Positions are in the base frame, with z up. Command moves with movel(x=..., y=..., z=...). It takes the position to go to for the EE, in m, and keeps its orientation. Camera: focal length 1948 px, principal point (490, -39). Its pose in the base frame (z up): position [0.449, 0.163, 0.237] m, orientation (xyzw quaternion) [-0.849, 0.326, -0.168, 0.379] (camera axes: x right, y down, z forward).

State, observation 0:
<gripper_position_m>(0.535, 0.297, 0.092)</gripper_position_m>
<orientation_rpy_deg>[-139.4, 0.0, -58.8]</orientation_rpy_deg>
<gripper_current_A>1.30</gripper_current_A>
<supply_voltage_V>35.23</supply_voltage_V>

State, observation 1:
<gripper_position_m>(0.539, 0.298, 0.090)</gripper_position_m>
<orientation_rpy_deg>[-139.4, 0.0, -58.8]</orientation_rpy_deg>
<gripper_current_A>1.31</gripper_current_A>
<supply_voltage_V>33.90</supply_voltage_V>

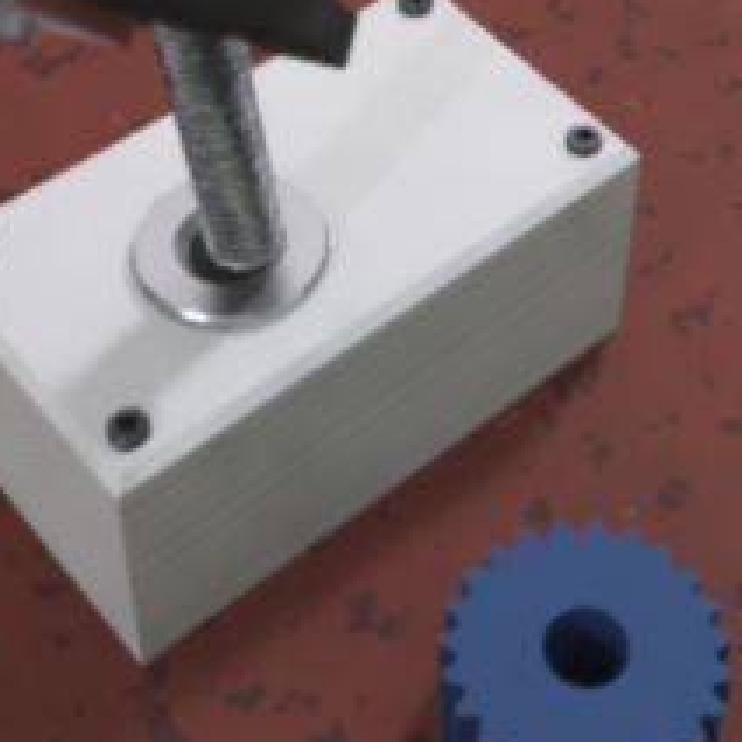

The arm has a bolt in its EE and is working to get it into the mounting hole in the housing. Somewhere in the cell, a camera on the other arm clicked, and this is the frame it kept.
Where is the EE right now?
(0.539, 0.298, 0.090)
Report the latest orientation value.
[-139.4, 0.0, -58.8]
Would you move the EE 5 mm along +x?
movel(x=0.544, y=0.298, z=0.090)
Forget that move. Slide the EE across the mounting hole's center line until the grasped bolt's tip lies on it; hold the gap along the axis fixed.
movel(x=0.539, y=0.301, z=0.090)
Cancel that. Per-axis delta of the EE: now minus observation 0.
(0.004, 0.001, -0.002)
